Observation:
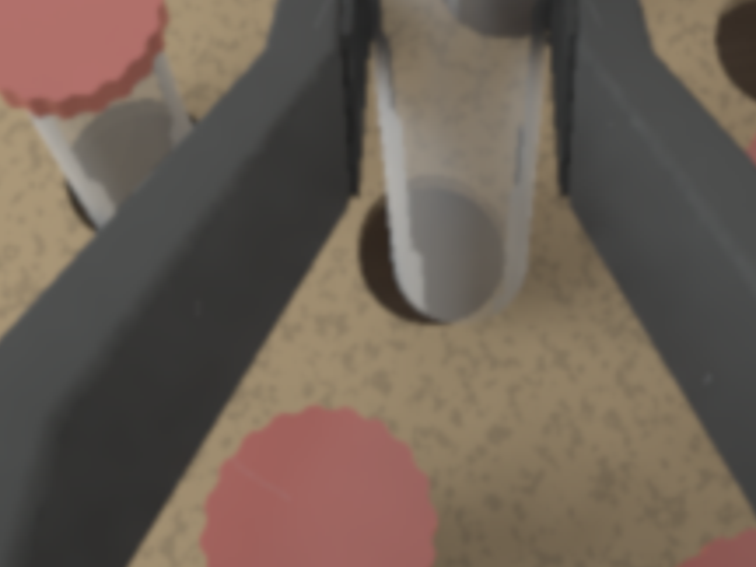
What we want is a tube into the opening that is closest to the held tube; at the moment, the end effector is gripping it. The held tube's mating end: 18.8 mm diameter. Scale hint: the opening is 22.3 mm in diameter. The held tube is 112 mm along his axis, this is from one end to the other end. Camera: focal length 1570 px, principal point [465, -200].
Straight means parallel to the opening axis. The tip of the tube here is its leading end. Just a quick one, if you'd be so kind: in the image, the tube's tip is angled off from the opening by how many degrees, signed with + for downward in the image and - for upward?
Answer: +4.9°

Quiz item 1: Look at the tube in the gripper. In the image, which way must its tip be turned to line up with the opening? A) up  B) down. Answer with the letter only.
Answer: A

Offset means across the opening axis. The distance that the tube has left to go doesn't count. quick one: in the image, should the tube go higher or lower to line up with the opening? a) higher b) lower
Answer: a

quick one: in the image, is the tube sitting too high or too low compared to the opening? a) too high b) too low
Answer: b

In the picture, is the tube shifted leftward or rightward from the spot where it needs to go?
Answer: It's shifted rightward.

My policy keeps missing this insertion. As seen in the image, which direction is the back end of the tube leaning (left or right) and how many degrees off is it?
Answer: Left, 1.7 degrees

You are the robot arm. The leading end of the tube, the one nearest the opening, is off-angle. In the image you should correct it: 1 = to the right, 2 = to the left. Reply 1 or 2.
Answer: 2
